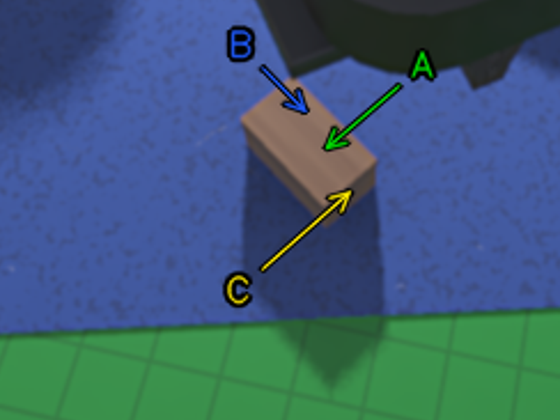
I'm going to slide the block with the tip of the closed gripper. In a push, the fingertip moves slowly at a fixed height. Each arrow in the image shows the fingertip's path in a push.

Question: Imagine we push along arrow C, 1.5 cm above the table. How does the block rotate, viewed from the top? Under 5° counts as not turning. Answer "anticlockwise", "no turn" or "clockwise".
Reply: anticlockwise
